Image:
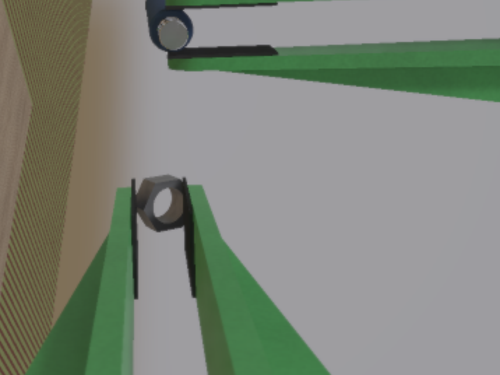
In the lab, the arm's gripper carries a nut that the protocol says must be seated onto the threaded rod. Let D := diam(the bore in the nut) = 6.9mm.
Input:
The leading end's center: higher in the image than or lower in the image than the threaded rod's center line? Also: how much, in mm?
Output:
lower, 32 mm
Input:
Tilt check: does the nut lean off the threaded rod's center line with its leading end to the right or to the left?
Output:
left
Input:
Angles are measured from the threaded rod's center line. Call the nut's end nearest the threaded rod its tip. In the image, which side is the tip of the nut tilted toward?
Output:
Left
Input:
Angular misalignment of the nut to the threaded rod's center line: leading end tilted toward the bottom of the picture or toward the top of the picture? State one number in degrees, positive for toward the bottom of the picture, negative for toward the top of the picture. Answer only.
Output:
3
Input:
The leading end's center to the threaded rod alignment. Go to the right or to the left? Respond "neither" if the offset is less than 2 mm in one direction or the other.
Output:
right
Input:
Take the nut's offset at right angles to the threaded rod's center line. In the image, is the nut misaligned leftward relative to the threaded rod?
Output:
Yes
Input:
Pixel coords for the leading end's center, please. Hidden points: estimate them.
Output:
[156, 199]
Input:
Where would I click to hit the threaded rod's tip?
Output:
[173, 35]
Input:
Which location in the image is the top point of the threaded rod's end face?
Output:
[173, 20]
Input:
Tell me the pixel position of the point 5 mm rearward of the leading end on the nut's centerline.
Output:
[168, 205]
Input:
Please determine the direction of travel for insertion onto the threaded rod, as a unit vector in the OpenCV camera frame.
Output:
[0.03, -0.13, 0.99]
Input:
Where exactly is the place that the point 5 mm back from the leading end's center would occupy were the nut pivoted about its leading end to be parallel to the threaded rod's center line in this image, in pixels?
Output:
[156, 207]
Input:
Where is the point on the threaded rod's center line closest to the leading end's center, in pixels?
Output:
[174, 37]
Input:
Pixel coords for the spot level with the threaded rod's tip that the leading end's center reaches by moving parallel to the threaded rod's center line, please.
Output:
[155, 193]
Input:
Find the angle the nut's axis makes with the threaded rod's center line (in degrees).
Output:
28°
